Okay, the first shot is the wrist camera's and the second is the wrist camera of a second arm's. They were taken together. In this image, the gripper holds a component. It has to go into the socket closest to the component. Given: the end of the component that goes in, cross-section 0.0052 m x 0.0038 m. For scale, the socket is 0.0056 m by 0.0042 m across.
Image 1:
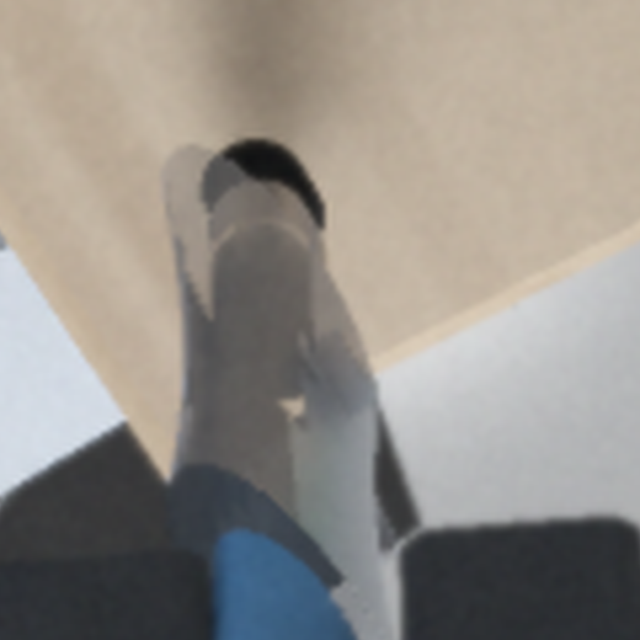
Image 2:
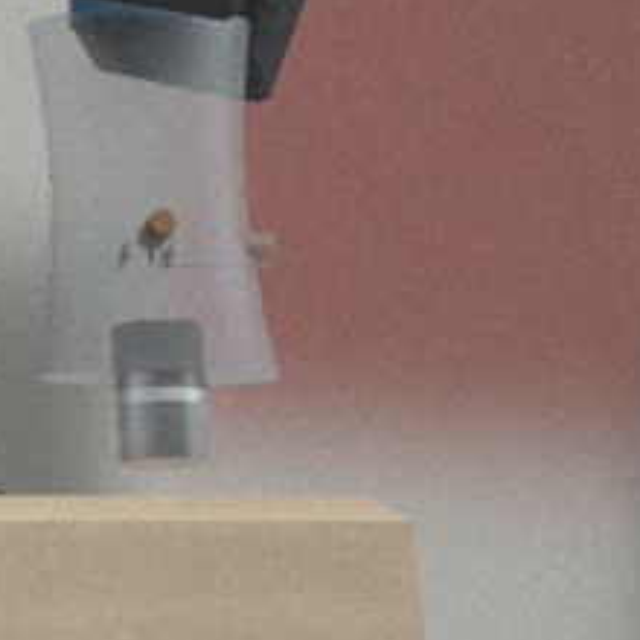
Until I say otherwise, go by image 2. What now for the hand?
It's lined up and straight, so push it straight in.
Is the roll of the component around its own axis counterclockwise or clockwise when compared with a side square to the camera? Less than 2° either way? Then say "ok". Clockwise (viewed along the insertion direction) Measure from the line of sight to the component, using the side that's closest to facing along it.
counterclockwise
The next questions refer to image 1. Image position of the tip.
(267, 237)
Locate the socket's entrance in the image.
(263, 203)
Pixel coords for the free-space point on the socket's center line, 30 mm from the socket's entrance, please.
(301, 619)
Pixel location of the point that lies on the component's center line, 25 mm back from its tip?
(292, 590)
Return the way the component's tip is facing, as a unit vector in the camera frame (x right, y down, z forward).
[-0.05, -0.59, 0.81]
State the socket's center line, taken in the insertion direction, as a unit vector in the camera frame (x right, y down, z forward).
[-0.06, -0.58, 0.81]
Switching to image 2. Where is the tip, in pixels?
(164, 464)
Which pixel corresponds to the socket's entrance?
(170, 520)
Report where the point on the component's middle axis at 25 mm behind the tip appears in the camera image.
(139, 62)
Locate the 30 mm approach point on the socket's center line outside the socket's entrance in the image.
(138, 38)
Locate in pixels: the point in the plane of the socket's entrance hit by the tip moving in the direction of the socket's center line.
(168, 520)
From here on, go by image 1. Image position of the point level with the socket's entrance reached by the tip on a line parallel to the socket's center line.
(264, 200)
